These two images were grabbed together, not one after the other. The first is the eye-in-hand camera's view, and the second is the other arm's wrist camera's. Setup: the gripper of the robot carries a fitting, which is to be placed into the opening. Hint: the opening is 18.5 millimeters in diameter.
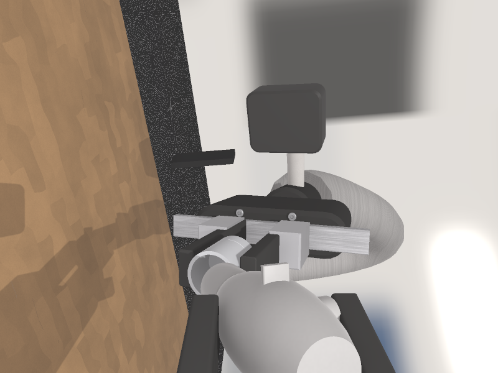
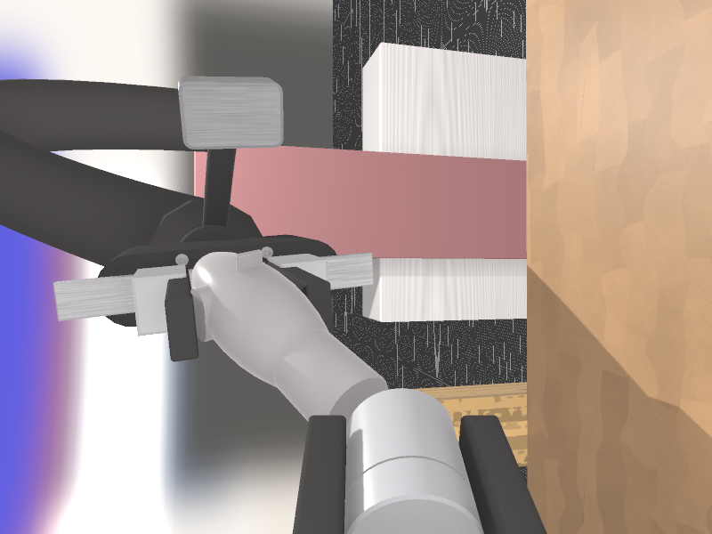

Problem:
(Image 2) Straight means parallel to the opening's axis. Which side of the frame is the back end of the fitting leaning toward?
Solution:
Left
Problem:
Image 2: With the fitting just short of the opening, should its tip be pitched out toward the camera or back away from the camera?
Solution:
Out toward the camera
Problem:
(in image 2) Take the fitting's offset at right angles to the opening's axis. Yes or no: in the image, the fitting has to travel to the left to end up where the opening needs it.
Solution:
No
